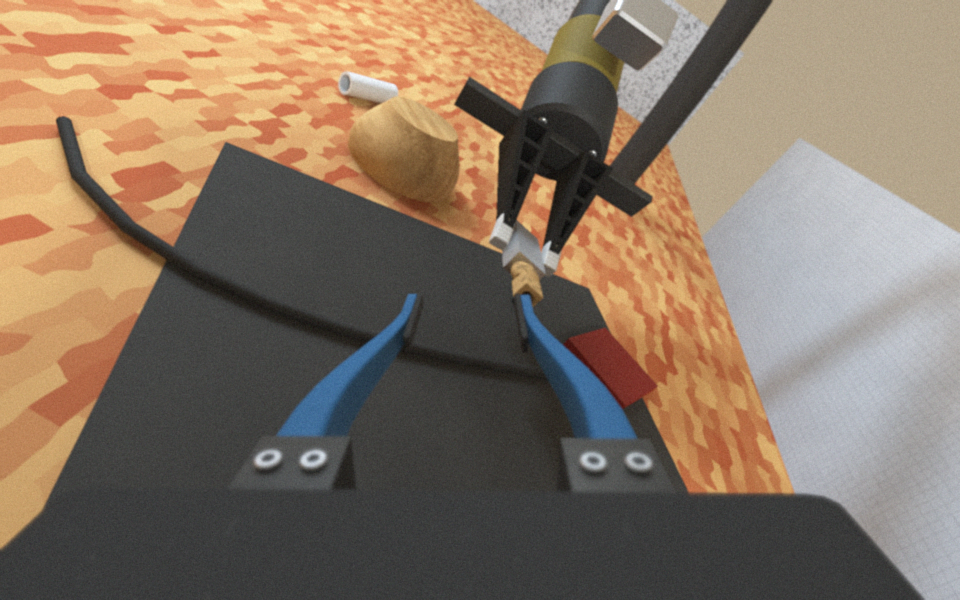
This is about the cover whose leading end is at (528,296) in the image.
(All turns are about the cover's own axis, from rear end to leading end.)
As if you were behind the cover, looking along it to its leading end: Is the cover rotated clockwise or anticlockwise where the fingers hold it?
Anticlockwise
